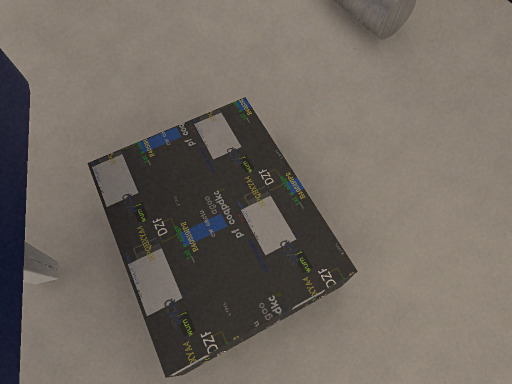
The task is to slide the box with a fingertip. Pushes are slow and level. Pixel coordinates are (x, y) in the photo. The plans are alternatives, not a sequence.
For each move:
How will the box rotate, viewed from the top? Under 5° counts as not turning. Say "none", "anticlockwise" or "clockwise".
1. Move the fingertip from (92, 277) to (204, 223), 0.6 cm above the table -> clockwise
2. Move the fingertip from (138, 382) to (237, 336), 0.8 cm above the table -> anticlockwise
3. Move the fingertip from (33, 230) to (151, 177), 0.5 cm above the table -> clockwise
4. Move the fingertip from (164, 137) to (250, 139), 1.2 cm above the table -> clockwise
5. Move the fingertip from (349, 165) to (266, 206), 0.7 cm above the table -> none
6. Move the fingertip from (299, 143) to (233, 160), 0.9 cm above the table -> anticlockwise
